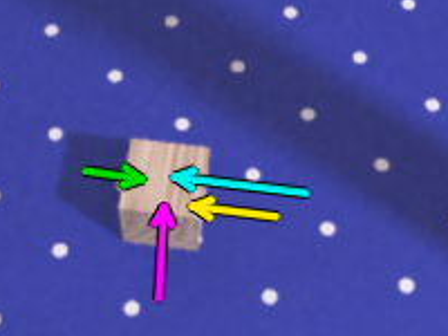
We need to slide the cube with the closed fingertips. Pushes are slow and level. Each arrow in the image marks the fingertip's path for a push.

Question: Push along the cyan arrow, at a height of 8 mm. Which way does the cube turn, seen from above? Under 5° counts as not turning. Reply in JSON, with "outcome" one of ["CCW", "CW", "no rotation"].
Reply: {"outcome": "CCW"}
